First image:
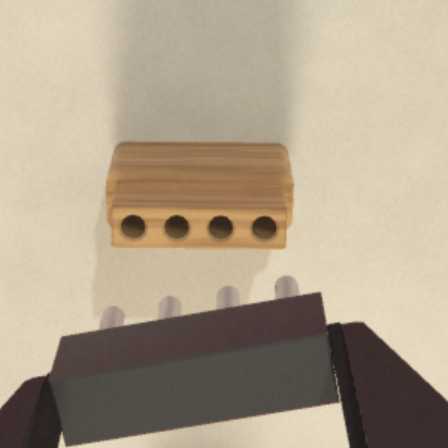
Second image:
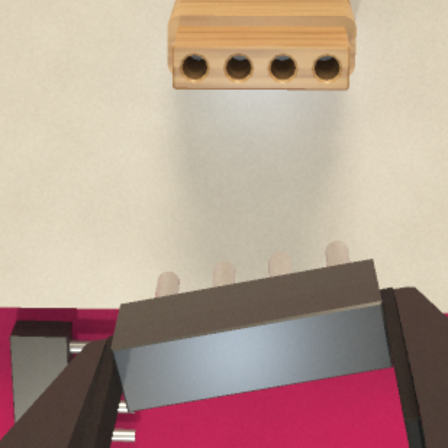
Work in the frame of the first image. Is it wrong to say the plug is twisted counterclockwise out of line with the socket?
No
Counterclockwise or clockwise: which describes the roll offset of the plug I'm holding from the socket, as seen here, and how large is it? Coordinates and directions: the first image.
Counterclockwise, 12°.
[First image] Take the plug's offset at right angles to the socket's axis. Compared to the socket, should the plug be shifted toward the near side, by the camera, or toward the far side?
Toward the far side, 11.4 mm.
